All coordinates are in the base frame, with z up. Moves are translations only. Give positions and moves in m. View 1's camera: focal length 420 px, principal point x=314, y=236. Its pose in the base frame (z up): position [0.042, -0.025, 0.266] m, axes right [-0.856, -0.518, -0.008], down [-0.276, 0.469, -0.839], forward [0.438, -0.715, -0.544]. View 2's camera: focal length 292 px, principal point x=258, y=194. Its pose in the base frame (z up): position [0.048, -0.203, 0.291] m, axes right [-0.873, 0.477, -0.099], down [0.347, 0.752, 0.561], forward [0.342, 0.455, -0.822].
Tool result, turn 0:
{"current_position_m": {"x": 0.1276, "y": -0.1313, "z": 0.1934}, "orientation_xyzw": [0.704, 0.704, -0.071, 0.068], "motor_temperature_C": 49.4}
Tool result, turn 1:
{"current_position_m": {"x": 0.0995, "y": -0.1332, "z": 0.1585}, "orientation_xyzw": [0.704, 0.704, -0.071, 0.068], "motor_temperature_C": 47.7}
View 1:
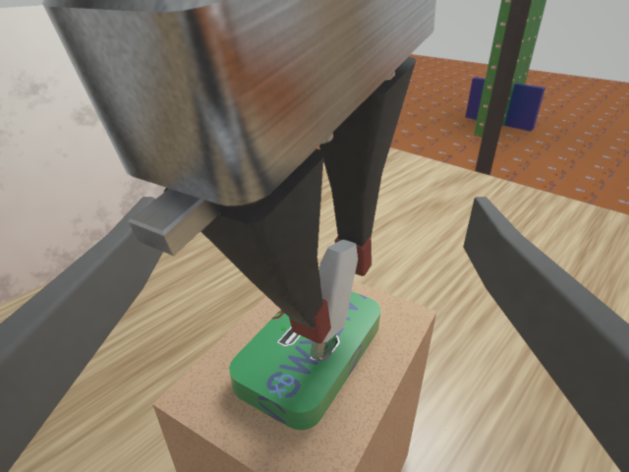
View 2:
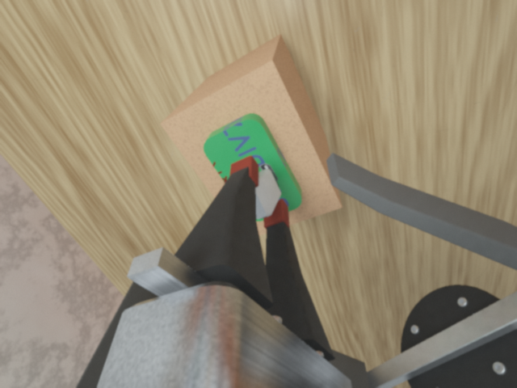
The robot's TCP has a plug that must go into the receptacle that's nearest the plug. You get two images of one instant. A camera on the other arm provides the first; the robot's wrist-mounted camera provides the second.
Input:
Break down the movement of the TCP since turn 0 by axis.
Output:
{"x": -0.0281, "y": -0.0019, "z": -0.0349}
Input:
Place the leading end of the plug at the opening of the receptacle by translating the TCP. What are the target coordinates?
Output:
{"x": 0.0999, "y": -0.1365, "z": 0.1564}
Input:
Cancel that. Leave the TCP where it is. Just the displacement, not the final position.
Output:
{"x": 0.0000, "y": 0.0000, "z": 0.0000}
